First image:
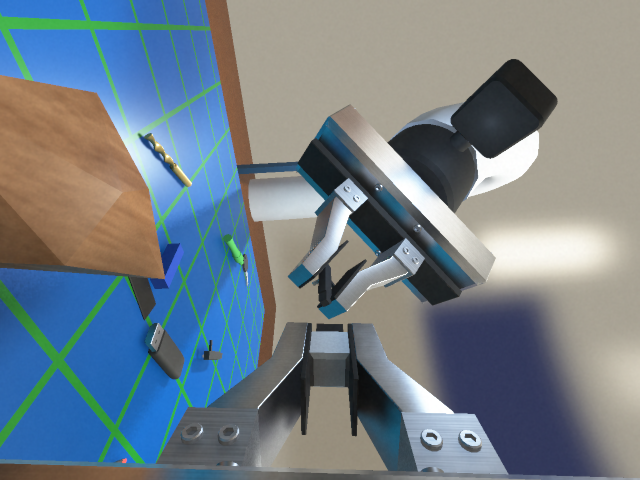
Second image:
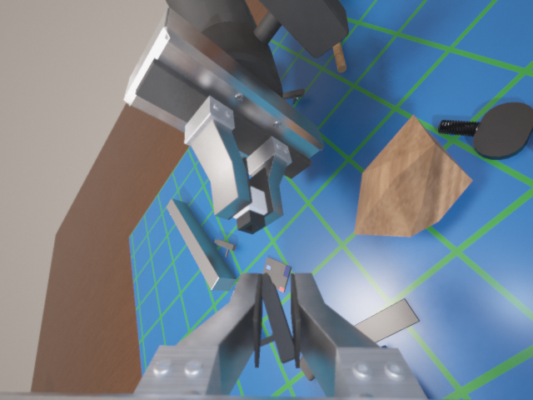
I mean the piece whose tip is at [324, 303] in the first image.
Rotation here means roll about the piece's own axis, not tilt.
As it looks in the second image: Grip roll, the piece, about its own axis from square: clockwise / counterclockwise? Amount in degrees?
Counterclockwise, 15.7 degrees
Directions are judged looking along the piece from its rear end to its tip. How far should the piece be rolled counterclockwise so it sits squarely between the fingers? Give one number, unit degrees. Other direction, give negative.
-15.7
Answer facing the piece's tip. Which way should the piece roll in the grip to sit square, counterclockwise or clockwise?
Counterclockwise
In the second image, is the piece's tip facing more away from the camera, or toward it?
Away
